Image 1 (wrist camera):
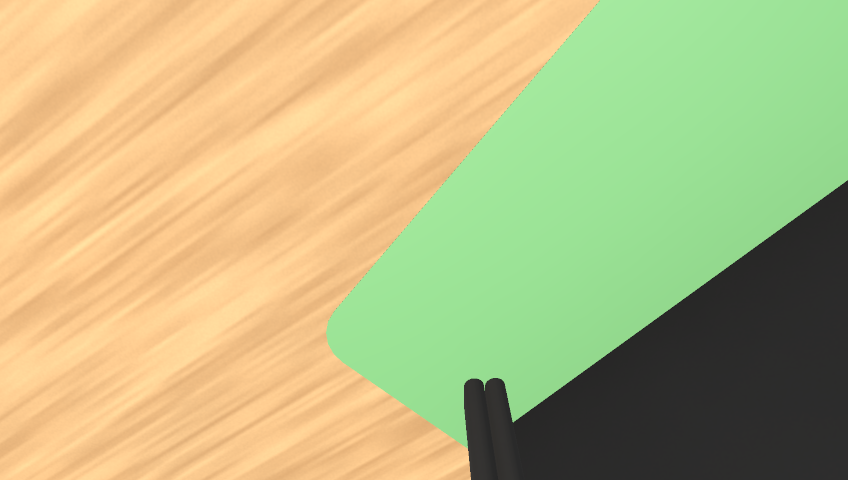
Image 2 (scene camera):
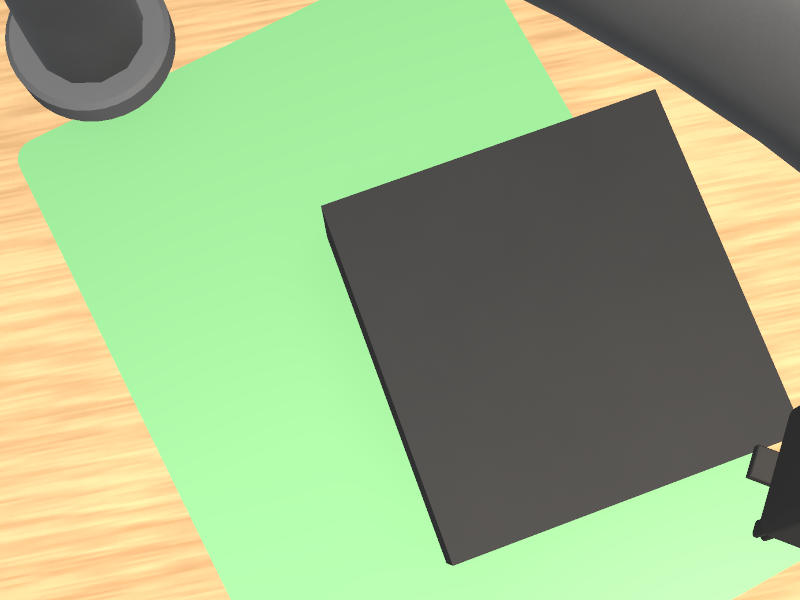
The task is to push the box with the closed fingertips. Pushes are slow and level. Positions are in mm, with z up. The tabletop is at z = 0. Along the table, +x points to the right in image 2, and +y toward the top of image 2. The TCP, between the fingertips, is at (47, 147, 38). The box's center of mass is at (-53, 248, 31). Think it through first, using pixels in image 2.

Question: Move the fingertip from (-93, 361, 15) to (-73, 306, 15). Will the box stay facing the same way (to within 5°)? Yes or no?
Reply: Center of mass: (549, 328)
Path: (465, 126) to (505, 226)
Looking along the push, its line passes 1 mm left of the center of mass.
That leaves almost no lever to turn it.
Answer: Yes
